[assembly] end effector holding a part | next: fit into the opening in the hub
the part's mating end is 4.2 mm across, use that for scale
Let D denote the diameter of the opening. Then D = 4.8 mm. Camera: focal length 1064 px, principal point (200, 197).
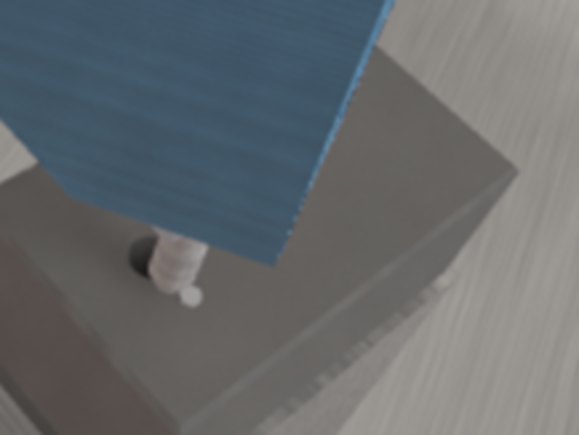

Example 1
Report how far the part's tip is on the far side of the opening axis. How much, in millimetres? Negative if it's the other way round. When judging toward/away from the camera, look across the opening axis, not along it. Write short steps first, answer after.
Tip at (168, 282), opening at (152, 257)
Gap along the axis ≈ 0.2 mm
Pushed straight in, it lands at (167, 283)
Its miss has a component of 19.7 px nearer to the camera
Scale that way ≈ 9.01 px/mm
Offset = 19.7 / 9.01 = 2.2 mm
Answer: -2.2
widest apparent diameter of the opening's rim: 52 px
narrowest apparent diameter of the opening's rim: 42 px
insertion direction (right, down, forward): [-0.22, 0.59, 0.78]
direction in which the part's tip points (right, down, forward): [-0.23, 0.61, 0.76]
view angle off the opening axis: 35°
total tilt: 2°
